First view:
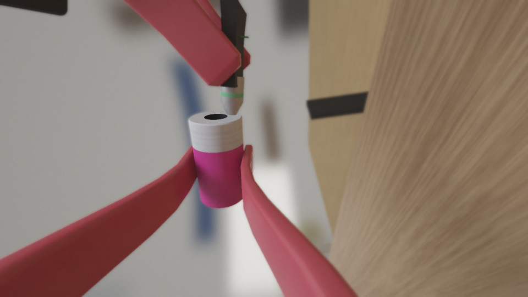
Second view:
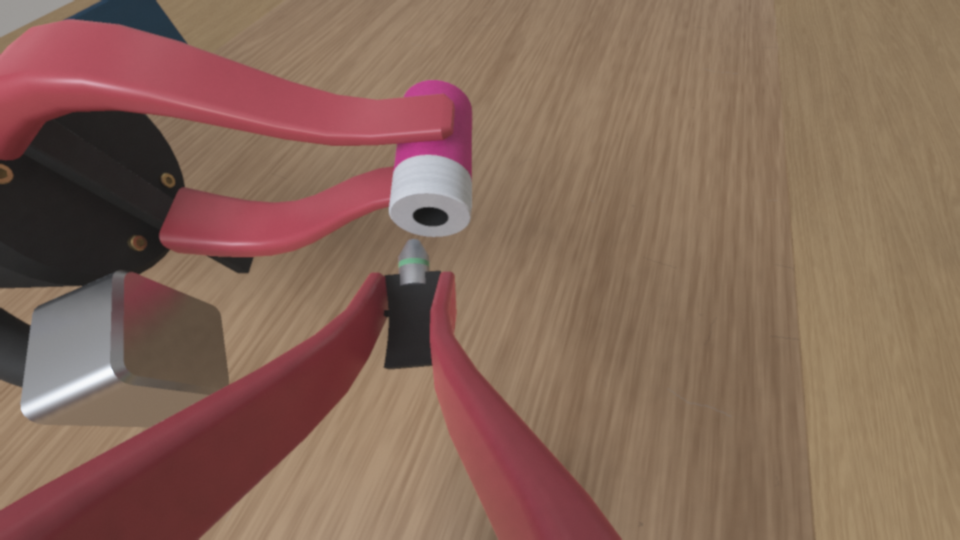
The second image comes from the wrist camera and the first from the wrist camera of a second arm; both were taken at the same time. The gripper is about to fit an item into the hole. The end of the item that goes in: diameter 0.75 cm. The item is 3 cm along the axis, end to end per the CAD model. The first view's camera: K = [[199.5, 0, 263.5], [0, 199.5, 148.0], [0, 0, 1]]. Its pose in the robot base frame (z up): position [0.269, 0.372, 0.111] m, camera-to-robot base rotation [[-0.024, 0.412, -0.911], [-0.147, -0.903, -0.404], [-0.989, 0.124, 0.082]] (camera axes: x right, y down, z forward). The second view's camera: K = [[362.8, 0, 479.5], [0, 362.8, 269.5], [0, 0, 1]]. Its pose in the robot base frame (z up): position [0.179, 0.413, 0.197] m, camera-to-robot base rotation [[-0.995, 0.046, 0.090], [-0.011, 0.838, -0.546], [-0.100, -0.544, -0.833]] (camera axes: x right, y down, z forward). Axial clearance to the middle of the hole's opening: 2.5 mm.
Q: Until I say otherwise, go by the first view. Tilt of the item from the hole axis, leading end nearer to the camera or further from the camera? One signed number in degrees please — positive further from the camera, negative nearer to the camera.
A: -3
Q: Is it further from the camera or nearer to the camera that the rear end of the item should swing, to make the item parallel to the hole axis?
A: nearer
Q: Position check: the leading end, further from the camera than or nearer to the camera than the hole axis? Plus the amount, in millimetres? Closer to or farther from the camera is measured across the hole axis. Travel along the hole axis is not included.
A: 7.3 mm nearer
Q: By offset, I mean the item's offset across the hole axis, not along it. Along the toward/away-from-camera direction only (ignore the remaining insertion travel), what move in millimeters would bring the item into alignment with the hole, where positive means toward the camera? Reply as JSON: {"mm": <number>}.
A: {"mm": -7.3}
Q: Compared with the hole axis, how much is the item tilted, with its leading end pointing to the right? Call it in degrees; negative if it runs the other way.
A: -6
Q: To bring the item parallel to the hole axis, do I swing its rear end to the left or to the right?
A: left
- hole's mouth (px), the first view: [215, 116]
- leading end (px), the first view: [231, 114]
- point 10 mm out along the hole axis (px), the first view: [213, 88]
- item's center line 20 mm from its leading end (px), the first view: [233, 48]
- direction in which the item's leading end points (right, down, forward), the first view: [-0.09, 0.93, 0.35]
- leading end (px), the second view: [413, 241]
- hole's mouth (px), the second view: [430, 217]
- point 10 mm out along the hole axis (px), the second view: [428, 254]
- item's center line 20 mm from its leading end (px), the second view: [415, 320]
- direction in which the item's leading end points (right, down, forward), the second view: [-0.08, -0.94, 0.34]
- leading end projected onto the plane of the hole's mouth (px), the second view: [414, 233]
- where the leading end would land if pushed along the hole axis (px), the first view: [232, 121]
